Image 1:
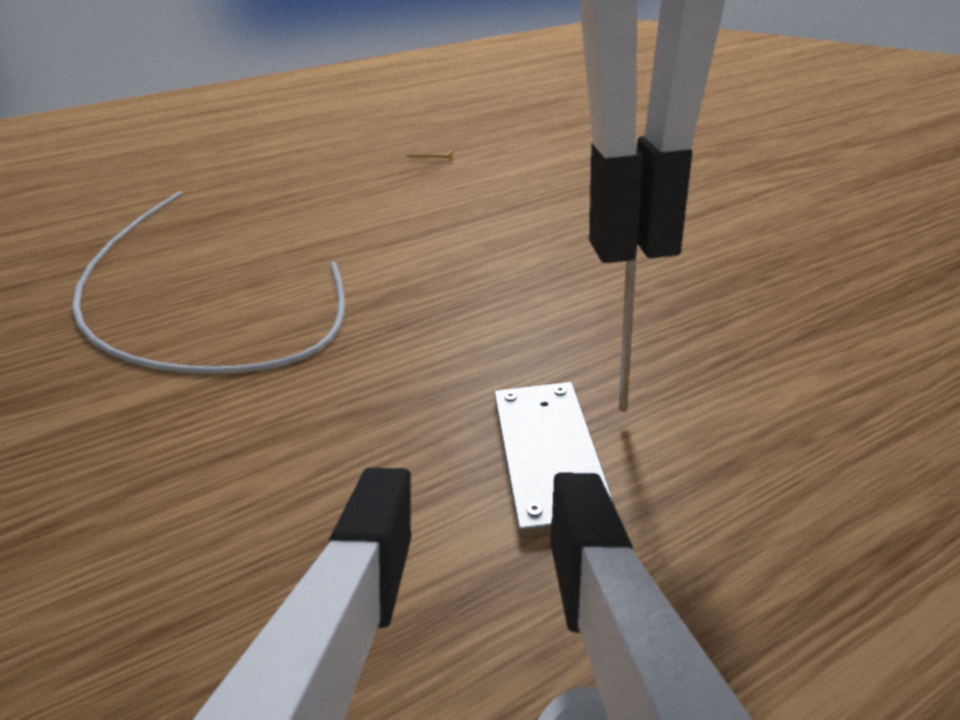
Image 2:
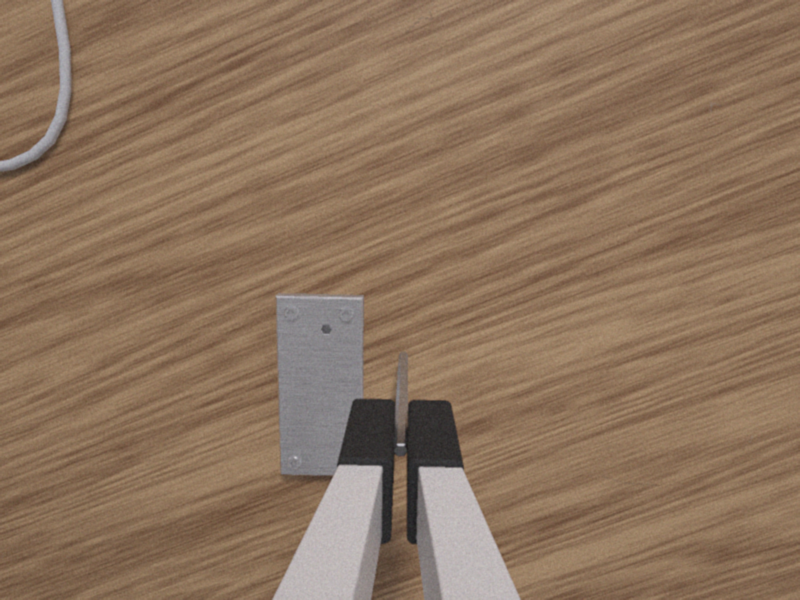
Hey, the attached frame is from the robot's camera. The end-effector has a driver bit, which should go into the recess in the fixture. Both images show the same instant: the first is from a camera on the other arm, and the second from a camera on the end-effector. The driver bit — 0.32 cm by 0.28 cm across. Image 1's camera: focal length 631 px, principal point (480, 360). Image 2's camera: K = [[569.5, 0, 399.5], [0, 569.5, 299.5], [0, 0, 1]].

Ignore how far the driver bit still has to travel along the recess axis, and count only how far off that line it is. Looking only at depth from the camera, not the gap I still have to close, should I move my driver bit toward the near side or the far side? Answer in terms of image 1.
Toward the far side.

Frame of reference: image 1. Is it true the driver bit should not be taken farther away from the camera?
No

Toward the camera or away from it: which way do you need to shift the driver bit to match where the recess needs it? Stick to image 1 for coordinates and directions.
Away

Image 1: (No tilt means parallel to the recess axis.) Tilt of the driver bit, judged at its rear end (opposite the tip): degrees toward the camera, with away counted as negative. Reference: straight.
-2°

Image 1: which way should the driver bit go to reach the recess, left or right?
left
